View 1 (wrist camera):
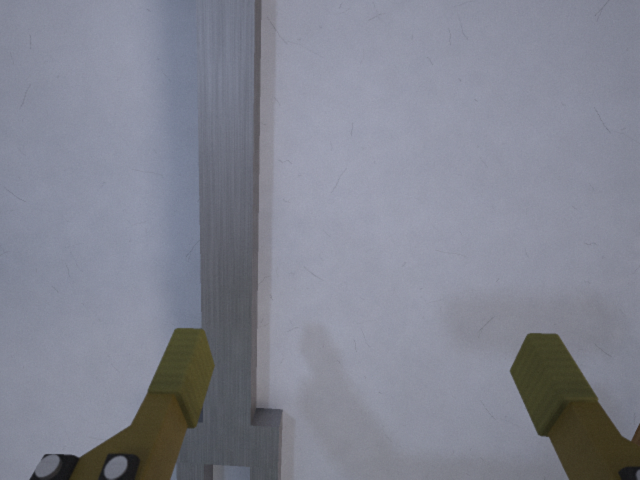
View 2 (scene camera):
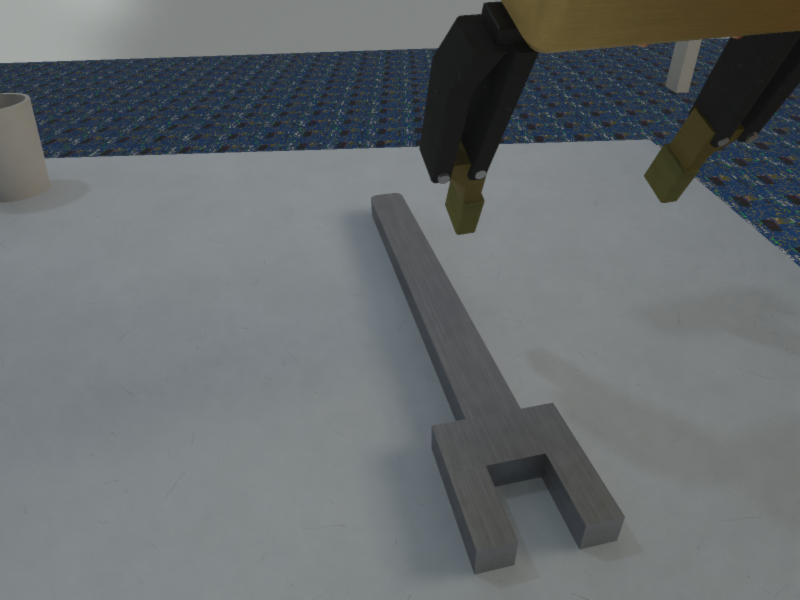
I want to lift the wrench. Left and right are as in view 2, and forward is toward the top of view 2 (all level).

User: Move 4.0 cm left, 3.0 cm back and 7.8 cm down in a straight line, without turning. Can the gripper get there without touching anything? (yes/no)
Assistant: no
